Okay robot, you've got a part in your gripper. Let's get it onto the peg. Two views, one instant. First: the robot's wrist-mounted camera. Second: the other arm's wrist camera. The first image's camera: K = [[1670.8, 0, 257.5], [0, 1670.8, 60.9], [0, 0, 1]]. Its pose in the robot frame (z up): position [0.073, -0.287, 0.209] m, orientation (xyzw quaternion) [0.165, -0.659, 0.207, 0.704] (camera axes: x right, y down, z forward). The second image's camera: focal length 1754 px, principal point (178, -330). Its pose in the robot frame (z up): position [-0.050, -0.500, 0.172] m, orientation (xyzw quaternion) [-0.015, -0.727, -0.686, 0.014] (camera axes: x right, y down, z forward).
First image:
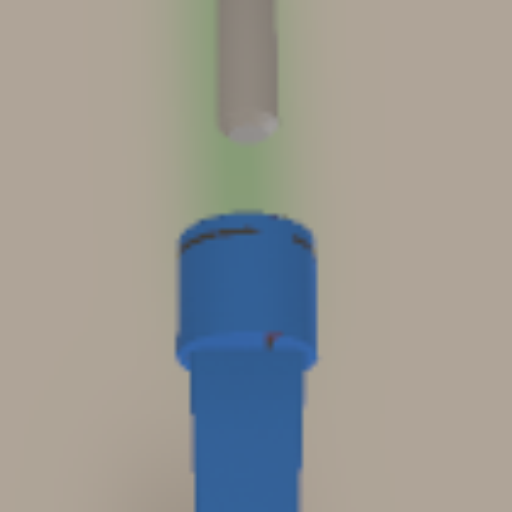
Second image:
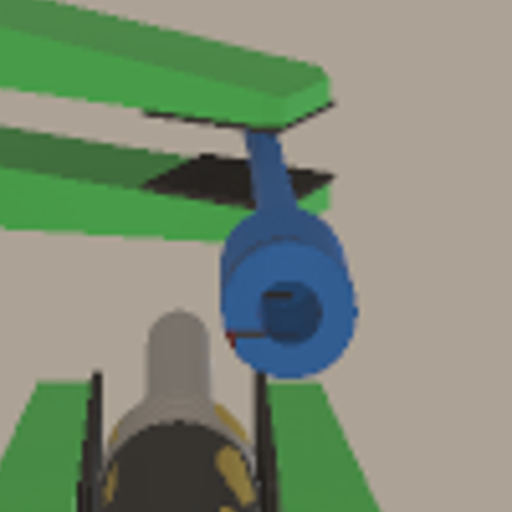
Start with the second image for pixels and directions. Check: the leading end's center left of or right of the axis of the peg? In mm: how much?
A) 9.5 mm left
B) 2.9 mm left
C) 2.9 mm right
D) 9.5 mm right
D
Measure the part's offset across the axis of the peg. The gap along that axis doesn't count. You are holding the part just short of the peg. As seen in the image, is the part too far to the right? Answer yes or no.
Yes
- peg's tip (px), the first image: (248, 134)
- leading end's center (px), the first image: (247, 240)
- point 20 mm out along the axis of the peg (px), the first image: (251, 366)
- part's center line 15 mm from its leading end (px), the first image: (247, 409)
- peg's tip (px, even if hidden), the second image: (178, 337)
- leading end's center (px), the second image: (289, 313)
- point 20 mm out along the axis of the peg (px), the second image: (178, 257)
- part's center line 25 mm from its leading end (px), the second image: (274, 218)
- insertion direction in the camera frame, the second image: [0.00, 0.00, -1.00]
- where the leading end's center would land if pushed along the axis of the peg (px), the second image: (293, 335)
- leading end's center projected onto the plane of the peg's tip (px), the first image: (246, 186)
